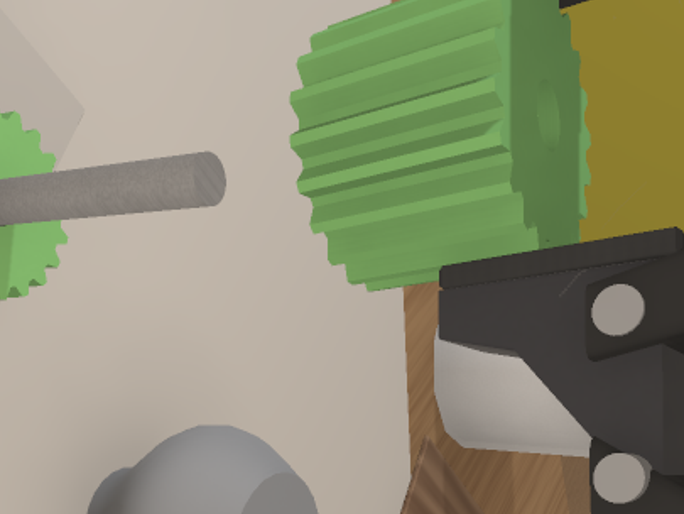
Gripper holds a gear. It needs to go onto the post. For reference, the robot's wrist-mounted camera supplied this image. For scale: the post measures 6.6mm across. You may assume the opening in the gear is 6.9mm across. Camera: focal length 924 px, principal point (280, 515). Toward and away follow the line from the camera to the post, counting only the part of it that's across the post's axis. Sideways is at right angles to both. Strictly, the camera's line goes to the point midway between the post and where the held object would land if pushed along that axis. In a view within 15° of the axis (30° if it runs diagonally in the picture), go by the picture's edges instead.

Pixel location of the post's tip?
(210, 179)
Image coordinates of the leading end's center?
(360, 163)
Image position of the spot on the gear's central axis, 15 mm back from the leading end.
(484, 131)
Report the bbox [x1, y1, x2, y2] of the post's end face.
[193, 151, 226, 206]
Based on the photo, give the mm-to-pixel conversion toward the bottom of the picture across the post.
8.4
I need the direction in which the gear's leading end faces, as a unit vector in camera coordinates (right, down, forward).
[-0.82, 0.00, 0.57]
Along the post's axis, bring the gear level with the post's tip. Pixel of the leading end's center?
(210, 179)
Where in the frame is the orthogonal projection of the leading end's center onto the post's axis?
(359, 162)
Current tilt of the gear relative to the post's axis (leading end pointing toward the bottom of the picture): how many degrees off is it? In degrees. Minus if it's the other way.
+6
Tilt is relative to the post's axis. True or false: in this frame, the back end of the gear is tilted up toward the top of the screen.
True
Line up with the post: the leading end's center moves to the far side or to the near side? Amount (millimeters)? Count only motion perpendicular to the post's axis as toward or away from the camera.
0.0 mm
